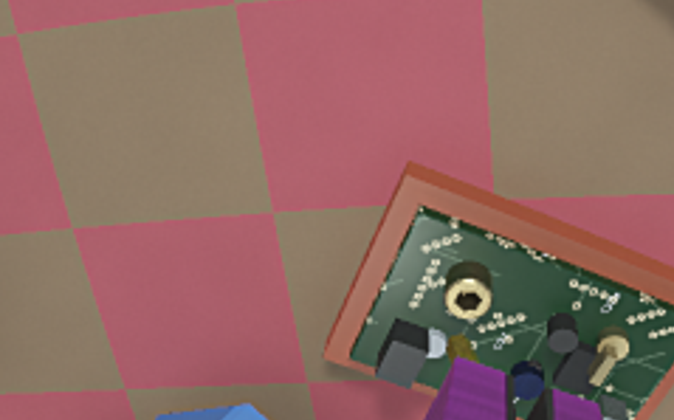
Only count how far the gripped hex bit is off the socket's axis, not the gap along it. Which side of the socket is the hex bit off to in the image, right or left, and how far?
Left, 1.5 mm

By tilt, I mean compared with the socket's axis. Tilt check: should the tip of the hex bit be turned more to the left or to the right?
right

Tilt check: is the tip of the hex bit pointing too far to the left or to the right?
left

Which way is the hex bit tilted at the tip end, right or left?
Left

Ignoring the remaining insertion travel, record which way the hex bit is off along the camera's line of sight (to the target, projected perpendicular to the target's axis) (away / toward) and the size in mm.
Away, 2.1 mm

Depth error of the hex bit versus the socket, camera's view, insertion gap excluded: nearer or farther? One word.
farther

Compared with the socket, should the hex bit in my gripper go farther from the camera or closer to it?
It should go closer to the camera.
